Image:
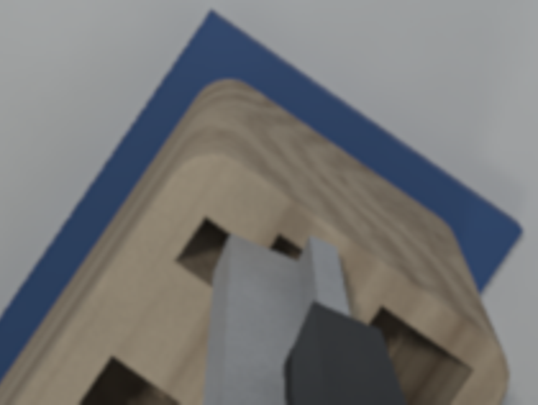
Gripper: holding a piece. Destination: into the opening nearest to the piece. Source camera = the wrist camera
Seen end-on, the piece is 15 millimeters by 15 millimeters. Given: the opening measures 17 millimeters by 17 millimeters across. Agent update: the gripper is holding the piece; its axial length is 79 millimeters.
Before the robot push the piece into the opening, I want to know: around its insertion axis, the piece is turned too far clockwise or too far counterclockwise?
Too far counterclockwise
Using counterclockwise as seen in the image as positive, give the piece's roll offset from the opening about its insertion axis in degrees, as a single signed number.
11
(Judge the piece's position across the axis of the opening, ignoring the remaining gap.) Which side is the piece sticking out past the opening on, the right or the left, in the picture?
right
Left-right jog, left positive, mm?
5 mm
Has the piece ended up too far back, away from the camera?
No
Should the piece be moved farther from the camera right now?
Yes
